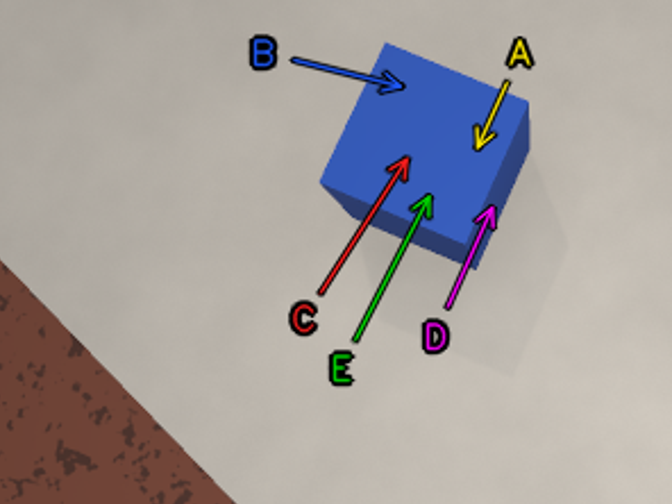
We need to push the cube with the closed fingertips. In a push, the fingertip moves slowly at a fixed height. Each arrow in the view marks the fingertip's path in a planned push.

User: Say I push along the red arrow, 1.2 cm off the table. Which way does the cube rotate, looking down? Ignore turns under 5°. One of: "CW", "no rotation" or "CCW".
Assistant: CW
